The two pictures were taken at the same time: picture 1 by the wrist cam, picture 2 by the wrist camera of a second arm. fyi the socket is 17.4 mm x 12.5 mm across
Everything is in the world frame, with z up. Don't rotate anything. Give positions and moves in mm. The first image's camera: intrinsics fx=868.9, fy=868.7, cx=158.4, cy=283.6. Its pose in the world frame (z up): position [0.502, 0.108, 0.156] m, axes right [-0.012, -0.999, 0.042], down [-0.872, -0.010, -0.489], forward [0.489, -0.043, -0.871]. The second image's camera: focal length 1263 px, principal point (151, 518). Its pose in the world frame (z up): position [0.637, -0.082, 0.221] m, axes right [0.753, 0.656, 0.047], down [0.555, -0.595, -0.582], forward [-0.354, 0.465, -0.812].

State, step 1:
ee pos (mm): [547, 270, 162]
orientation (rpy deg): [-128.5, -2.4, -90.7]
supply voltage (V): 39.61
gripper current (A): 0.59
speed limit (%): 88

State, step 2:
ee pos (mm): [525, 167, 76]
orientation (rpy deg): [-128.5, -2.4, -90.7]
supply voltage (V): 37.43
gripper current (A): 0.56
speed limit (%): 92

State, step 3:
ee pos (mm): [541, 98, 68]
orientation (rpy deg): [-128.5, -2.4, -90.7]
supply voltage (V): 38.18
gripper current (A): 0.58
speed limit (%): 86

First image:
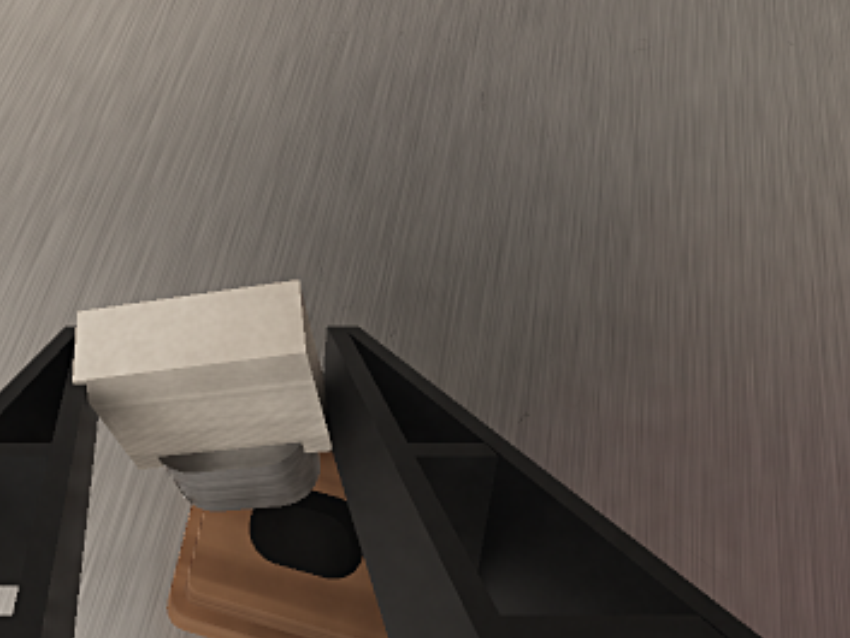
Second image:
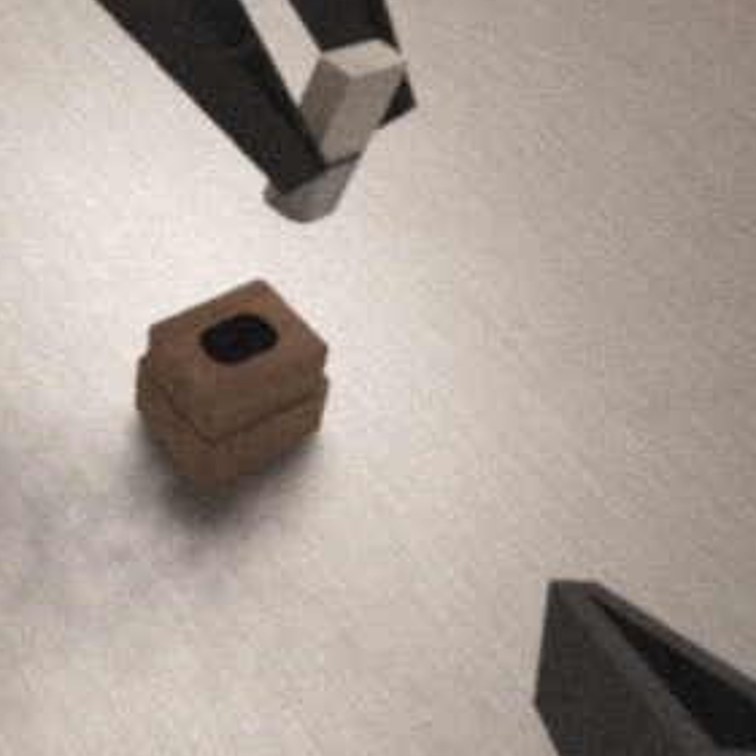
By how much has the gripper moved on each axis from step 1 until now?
[-6, -172, -94]
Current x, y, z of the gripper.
[541, 98, 68]
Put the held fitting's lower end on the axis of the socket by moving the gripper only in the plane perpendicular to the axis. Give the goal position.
[540, 85, 68]
